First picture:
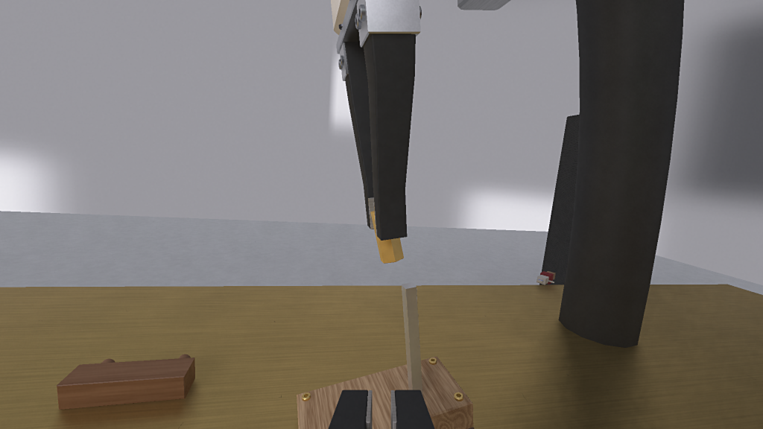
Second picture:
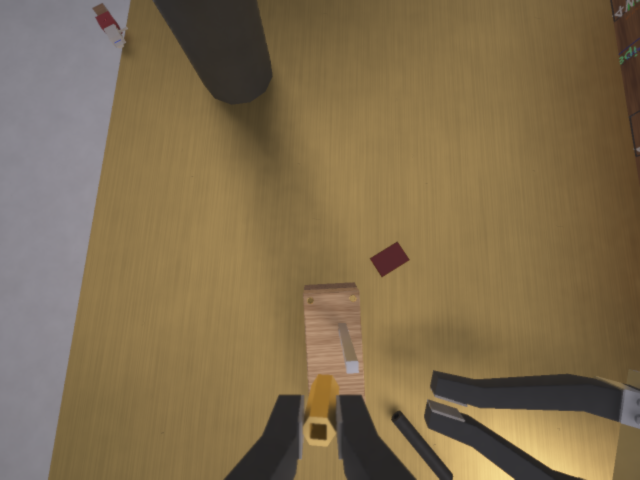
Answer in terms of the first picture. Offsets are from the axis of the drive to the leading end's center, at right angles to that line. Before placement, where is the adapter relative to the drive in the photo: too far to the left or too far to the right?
It's too far to the left.

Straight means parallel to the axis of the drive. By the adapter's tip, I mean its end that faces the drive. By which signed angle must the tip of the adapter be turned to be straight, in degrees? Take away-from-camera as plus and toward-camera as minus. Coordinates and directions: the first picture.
+5°

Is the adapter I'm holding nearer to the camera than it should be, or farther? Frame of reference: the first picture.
It's farther than it should be.

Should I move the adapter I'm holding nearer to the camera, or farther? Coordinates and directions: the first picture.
I should move it nearer.

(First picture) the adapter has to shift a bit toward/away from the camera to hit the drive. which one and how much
toward, 12.7 mm

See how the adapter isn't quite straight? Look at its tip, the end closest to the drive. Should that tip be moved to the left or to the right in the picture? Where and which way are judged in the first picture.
Left
